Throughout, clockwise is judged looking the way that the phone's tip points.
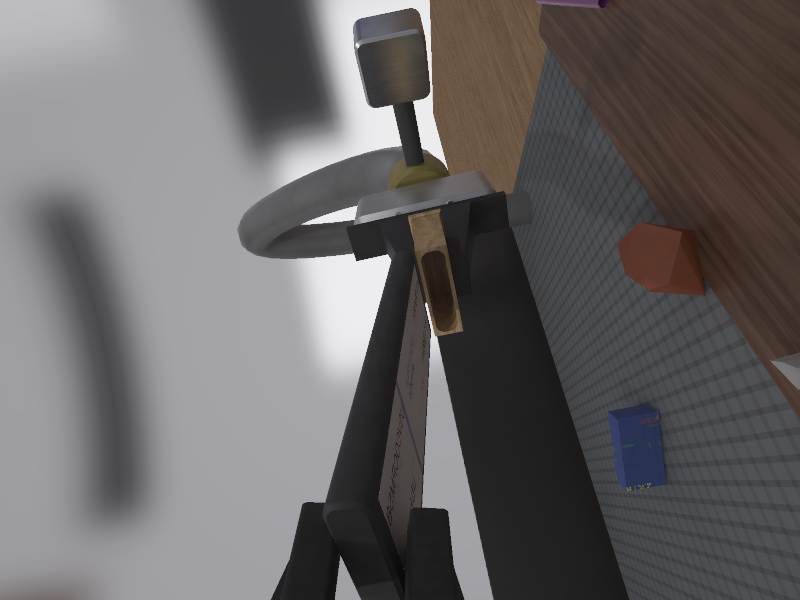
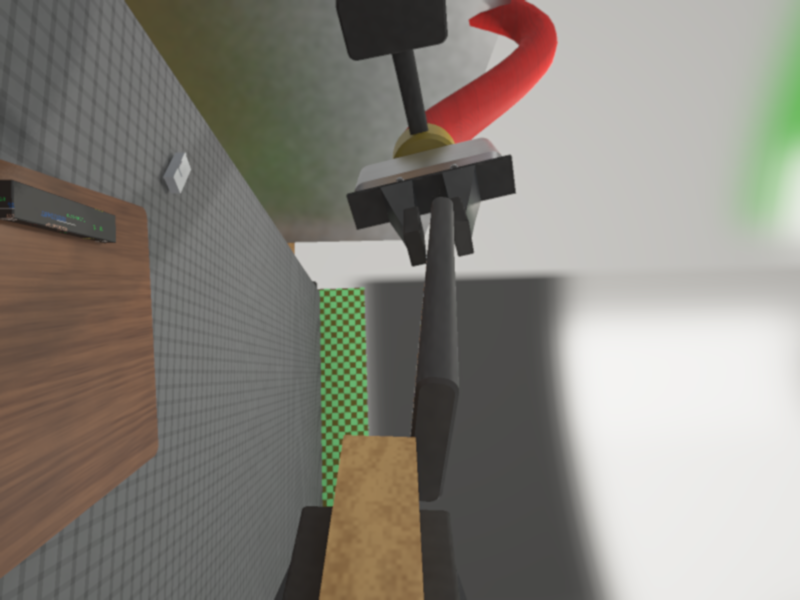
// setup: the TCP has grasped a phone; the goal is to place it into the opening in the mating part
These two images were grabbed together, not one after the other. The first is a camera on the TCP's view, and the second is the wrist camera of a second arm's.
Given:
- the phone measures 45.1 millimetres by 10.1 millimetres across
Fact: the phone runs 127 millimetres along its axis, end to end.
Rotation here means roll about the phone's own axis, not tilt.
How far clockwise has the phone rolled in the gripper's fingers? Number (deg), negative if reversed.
-16.8
